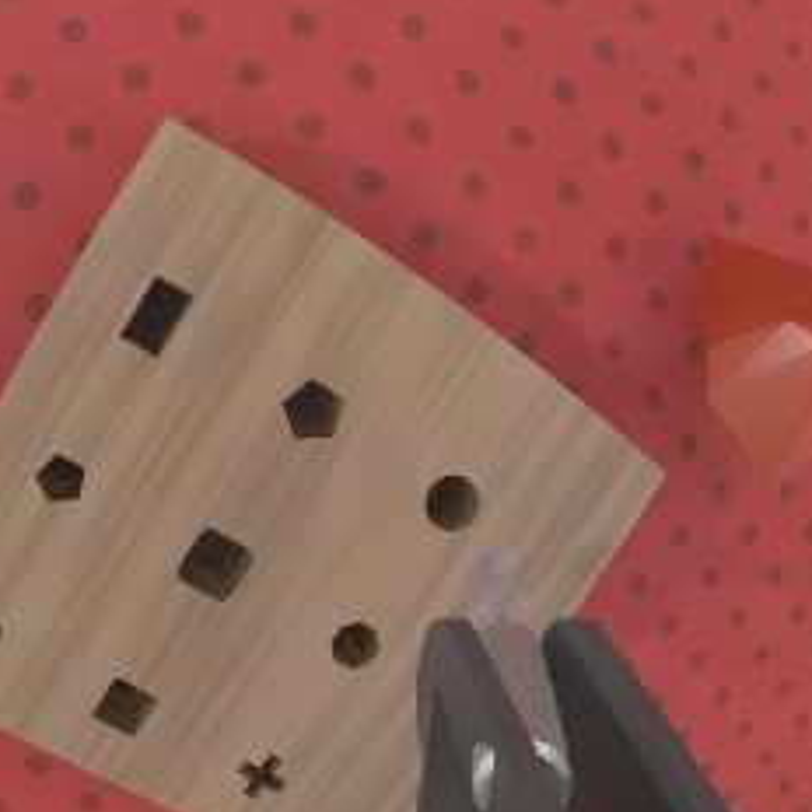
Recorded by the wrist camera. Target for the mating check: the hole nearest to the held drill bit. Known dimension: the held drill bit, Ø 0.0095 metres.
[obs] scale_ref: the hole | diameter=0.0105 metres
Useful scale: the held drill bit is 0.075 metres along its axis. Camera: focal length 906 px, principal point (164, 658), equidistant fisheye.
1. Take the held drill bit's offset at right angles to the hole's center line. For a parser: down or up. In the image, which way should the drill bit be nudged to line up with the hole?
up
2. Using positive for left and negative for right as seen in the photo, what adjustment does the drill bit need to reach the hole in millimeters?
+2.2 mm
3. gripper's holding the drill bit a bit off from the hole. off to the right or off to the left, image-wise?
to the right
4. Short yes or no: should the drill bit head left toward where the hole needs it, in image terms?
Yes
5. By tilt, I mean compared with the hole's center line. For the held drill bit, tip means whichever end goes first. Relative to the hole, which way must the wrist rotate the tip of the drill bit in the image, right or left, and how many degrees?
Left, 20 degrees
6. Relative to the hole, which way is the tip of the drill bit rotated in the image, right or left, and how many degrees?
Right, 20 degrees
